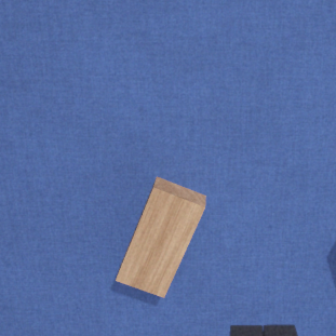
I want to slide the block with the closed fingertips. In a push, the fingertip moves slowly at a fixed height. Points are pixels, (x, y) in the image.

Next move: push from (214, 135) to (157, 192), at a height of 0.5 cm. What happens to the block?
It slides, and turns counterclockwise by about 20° (seen from above).
